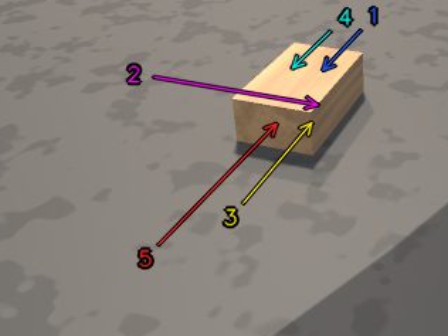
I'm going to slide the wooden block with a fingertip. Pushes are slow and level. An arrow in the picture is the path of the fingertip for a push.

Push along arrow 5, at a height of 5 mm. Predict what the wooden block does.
It slides along with almost no turn.
